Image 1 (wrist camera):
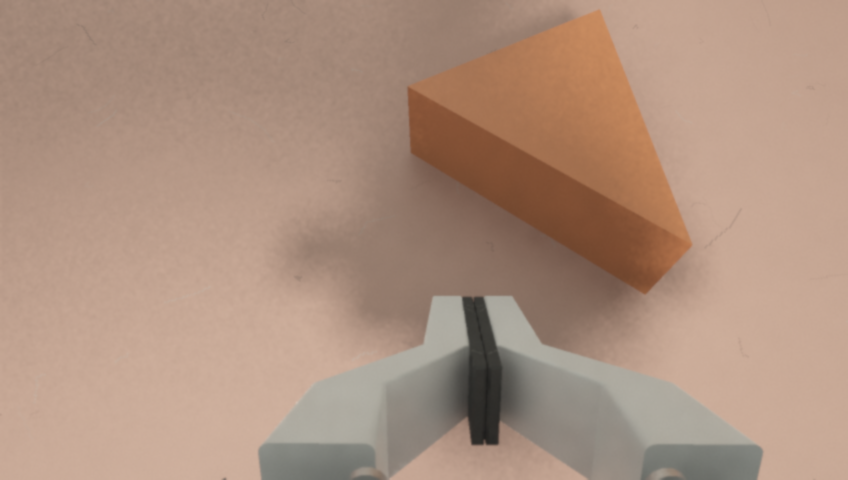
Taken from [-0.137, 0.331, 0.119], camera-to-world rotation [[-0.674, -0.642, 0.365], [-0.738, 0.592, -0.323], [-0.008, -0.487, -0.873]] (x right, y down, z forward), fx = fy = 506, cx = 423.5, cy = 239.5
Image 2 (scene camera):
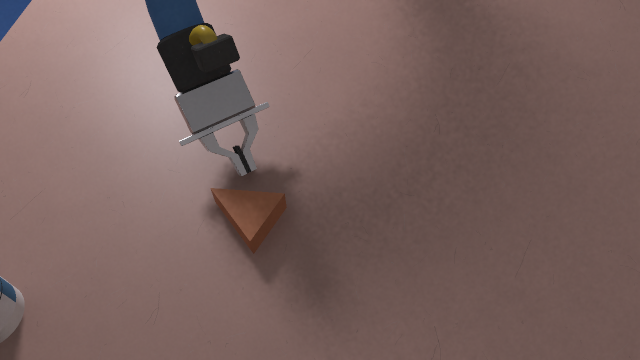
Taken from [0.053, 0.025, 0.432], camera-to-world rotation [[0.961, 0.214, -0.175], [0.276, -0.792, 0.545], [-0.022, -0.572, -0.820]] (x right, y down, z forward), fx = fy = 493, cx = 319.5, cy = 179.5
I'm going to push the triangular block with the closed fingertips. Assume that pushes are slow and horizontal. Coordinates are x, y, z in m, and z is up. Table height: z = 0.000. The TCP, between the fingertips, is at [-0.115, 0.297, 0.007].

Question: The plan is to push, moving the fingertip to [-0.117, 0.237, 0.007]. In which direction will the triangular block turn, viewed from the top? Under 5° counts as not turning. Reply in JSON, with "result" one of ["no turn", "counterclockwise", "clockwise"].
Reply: {"result": "counterclockwise"}
